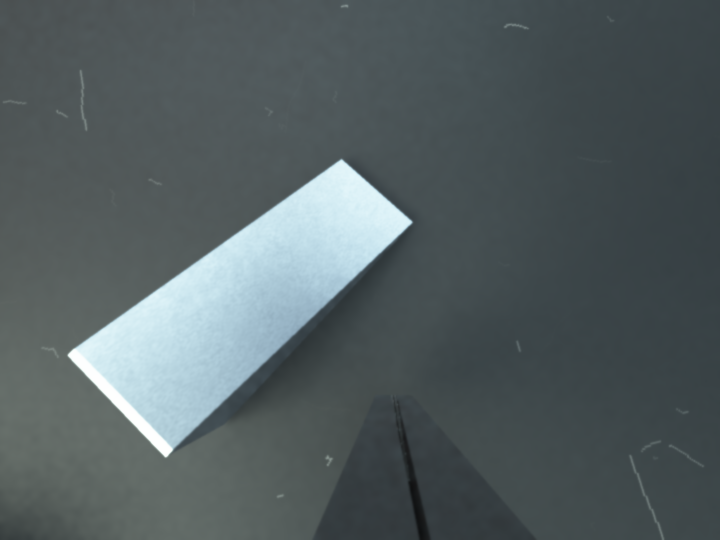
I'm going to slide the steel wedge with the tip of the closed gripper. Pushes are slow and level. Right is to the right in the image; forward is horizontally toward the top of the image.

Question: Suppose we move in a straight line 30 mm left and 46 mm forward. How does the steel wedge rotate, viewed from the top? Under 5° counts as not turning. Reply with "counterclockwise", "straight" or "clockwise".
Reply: counterclockwise

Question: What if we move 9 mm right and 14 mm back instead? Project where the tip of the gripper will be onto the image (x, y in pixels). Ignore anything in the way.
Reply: (425, 456)

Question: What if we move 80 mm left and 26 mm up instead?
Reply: (56, 417)
